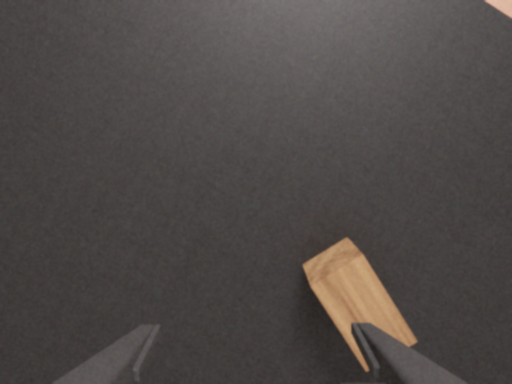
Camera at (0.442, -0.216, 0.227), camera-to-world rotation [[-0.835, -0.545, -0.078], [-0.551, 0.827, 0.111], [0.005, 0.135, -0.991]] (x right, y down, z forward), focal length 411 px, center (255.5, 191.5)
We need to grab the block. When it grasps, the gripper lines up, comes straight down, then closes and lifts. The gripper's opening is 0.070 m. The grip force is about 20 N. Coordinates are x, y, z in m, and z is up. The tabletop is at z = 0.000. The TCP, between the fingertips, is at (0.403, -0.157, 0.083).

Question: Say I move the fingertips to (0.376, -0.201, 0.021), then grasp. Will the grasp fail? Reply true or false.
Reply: true

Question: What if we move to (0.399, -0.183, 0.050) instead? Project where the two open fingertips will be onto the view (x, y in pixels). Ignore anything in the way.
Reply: (215, 251) and (373, 250)
